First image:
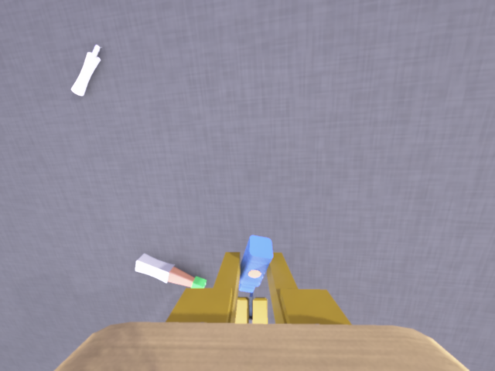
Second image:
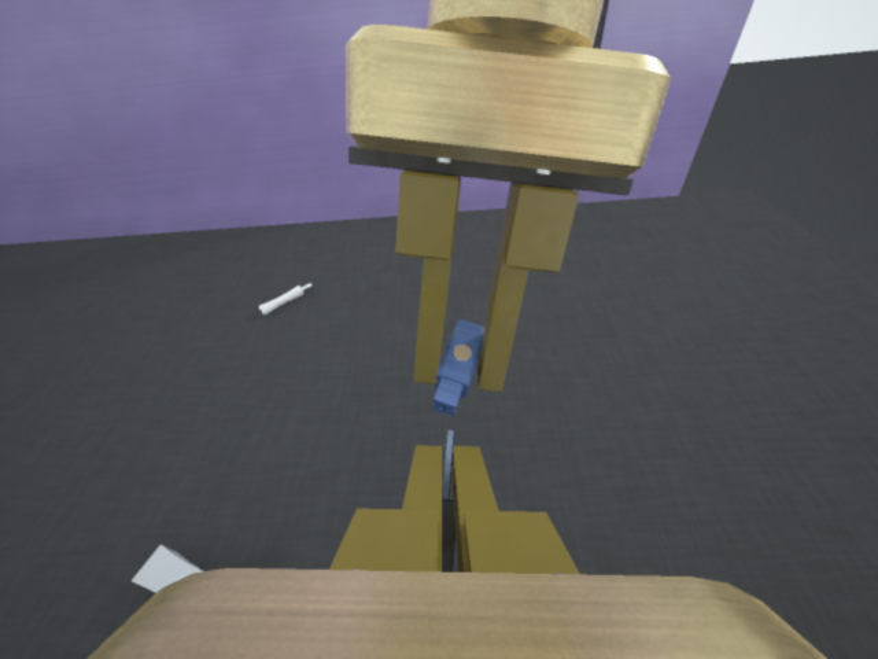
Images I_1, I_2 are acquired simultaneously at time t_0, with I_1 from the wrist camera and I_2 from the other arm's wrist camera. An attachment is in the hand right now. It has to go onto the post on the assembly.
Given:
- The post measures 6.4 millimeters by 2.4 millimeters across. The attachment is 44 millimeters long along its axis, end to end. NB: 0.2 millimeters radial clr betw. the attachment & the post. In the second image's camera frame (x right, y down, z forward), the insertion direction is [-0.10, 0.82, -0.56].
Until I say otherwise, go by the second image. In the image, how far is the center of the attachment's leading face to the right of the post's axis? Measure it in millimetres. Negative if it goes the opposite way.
-4.5
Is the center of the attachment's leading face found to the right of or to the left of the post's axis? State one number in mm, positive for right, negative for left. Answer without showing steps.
-4.5
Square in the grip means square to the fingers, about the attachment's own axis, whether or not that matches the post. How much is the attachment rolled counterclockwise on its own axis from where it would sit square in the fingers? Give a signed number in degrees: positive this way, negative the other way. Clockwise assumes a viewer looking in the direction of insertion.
0
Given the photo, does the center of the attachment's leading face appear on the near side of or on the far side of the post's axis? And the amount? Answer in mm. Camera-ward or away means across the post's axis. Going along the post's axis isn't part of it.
1.1 mm to the far side
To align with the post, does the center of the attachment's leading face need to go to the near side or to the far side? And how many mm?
1.1 mm to the near side
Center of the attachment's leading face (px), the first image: [246, 282]
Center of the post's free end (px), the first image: [251, 293]
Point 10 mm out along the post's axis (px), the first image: [251, 285]
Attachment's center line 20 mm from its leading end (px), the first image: [252, 267]
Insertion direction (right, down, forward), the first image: [0.00, 0.86, 0.51]
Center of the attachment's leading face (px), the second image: [443, 408]
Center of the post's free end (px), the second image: [451, 433]
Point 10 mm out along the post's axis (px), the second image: [453, 411]
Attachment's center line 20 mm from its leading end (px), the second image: [456, 371]
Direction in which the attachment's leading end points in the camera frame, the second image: [-0.33, 0.80, -0.50]
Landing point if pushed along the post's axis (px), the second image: [441, 432]
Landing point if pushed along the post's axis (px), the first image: [246, 291]
